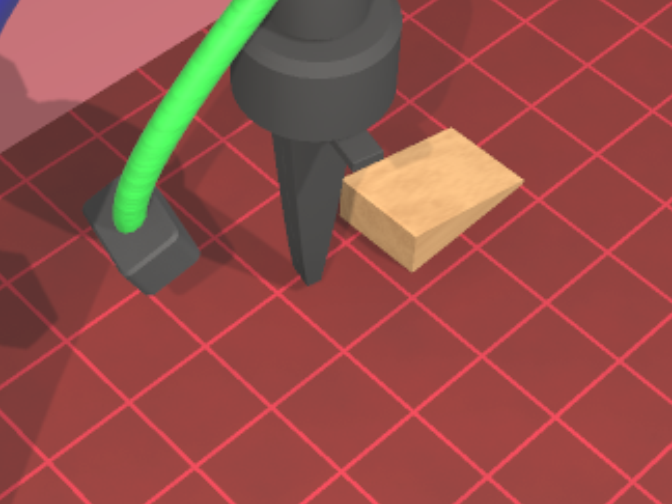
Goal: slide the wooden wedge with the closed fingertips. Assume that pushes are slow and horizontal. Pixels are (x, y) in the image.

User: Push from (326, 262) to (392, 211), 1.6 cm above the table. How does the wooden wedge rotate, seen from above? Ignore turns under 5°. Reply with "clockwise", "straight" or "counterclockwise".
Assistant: straight
